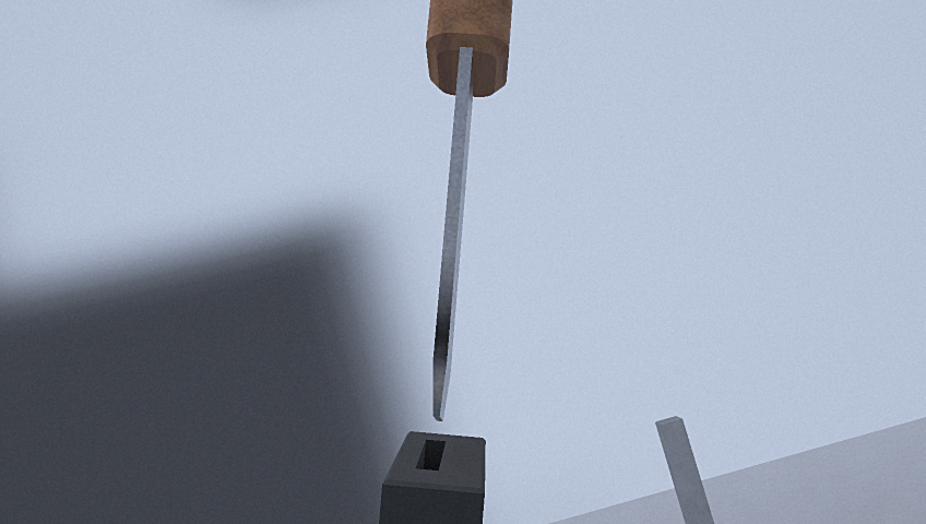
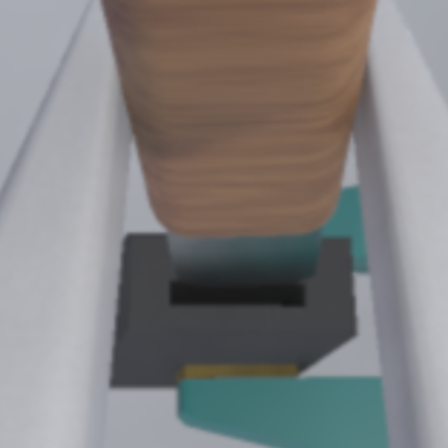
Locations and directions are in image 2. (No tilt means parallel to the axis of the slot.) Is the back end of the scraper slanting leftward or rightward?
It slants leftward.
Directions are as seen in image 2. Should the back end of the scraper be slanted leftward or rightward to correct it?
It should be slanted rightward.
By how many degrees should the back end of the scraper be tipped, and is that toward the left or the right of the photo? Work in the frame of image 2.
13°, toward the right.
